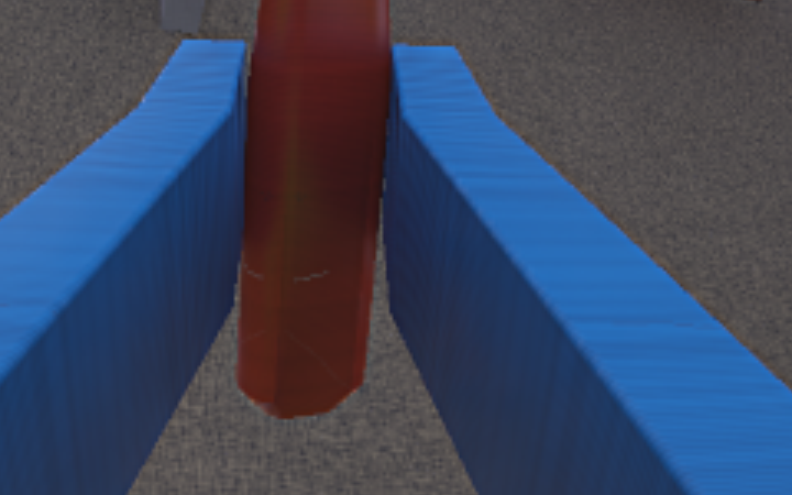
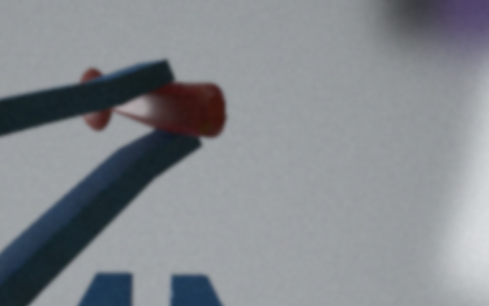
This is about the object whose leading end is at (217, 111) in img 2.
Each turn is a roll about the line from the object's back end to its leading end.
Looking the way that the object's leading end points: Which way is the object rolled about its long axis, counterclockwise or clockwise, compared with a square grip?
Counterclockwise
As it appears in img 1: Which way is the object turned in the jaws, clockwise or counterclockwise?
Counterclockwise
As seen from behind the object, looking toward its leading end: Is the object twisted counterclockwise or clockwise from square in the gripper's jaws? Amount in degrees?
20° counterclockwise
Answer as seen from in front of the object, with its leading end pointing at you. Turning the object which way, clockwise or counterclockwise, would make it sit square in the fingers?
Counterclockwise
